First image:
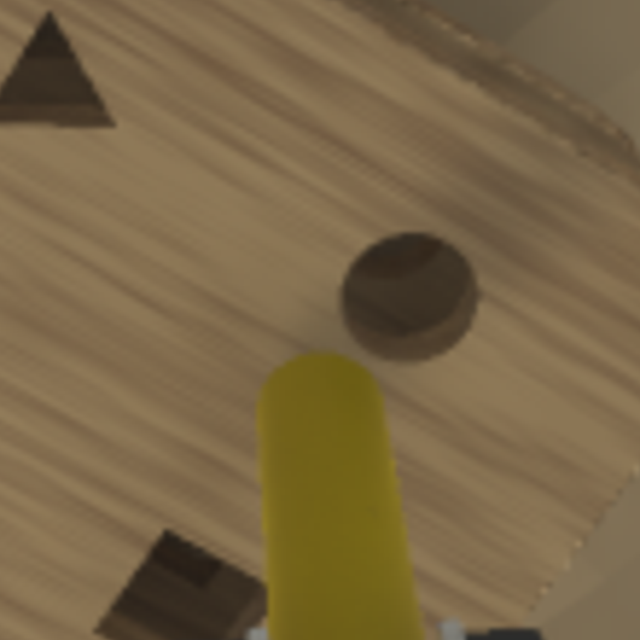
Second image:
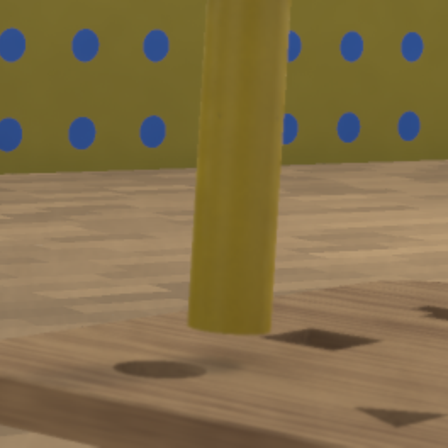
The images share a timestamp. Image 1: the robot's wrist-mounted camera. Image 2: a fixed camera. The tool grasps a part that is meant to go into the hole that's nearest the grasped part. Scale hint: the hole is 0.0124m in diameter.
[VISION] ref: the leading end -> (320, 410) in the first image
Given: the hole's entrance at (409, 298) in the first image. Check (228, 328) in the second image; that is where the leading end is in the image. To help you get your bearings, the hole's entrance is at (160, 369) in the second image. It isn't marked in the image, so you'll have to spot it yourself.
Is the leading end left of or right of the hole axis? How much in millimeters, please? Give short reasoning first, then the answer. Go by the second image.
Leading end at (228, 328), hole at (160, 369)
Gap along the axis ≈ 4.5 mm
Pushed straight in, it lands at (227, 361)
Its miss has a component of 67.1 px right
Scale that way ≈ 7.56 px/mm
Offset = 67.1 / 7.56 = 8.9 mm
So: Right, 8.9 mm
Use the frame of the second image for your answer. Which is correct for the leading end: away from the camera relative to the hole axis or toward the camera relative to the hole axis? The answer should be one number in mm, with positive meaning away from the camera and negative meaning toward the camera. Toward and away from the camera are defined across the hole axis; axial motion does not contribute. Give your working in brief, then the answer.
The second image: leading end at (228, 328), hole at (160, 369)
The first image: leading end at (320, 410), hole at (409, 298)
Let g be the gap along the axis, d the offset away from the second image's camera, and s the offset to the right in the second image
s ≈ 8.9 mm
In the second image it looks 5.9 mm out along the axis: 0.98 g + 0.18 d = 5.9
In the first image it looks 7.2 mm out along the axis: 0.38 g + 0.91 d - 0.19 s = 7.2
Solving: g = 4.6 mm, d = 7.9 mm
So: 7.9
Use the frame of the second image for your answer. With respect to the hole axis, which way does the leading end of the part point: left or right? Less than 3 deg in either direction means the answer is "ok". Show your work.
Leading end at (228, 328)
30 mm back along its center line: (242, 104)
If it were straight, that would be at (237, 104)
The difference has a component of 4.8 px right
At about 7.48 px/mm, that's 4.8 / 7.48 = 0.6 mm
Its rear end leans asin(0.6 / 30) = 1° that way, so its leading end points left
So: ok
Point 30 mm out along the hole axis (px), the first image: (451, 441)
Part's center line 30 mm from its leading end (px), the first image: (339, 578)
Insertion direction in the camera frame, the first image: [0.03, -0.31, 0.95]
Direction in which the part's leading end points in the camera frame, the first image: [0.05, -0.33, 0.94]
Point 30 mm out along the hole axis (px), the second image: (169, 140)
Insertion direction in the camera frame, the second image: [-0.04, 1.00, 0.01]
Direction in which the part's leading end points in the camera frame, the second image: [-0.06, 1.00, -0.01]
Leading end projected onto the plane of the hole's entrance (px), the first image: (316, 389)
